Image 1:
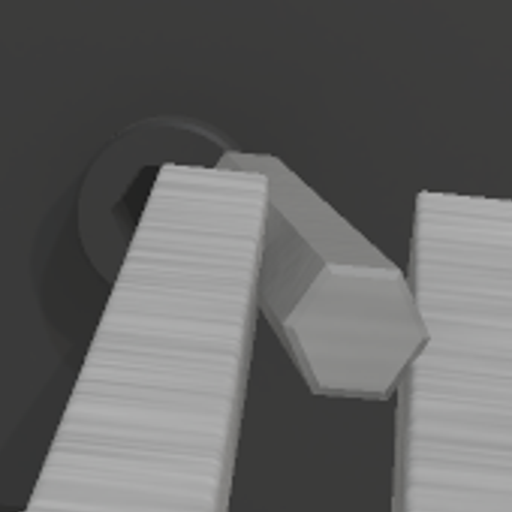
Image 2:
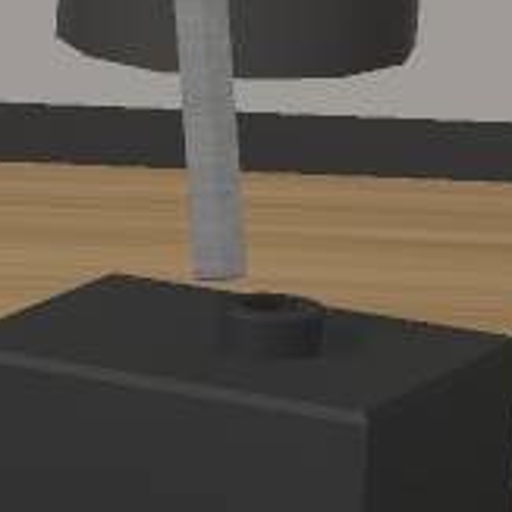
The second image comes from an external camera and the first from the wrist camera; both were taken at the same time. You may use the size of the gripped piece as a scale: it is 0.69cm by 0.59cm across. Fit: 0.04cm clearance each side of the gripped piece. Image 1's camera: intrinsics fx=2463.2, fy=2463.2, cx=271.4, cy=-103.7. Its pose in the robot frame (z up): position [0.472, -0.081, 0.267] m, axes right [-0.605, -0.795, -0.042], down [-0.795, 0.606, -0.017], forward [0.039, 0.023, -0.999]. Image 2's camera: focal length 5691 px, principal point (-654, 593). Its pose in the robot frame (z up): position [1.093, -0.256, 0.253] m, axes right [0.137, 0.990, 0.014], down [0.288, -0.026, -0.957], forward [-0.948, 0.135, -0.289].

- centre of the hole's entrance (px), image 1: (165, 215)
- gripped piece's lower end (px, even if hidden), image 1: (245, 196)
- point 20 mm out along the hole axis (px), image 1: (137, 251)
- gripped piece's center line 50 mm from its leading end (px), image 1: (335, 305)
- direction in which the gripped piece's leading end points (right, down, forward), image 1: [-0.10, 0.01, 1.00]
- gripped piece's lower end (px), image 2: (221, 276)
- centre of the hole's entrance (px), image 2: (271, 305)
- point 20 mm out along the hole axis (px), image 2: (281, 138)
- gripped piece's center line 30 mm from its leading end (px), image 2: (202, 24)
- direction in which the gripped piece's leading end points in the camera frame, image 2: [0.11, 0.97, 0.22]
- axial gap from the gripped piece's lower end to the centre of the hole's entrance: 3.0 mm
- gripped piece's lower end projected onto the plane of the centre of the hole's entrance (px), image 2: (219, 301)
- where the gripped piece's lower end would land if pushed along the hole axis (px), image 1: (247, 191)
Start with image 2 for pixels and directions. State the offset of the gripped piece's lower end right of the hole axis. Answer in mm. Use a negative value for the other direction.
-6.0
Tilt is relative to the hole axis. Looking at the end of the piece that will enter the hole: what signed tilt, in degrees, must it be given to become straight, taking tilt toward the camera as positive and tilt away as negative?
-2.9°
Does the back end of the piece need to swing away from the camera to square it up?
No
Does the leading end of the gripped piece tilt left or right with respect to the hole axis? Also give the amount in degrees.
right, 7.5°
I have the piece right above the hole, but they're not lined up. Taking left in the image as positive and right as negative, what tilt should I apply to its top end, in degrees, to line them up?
-7.5°
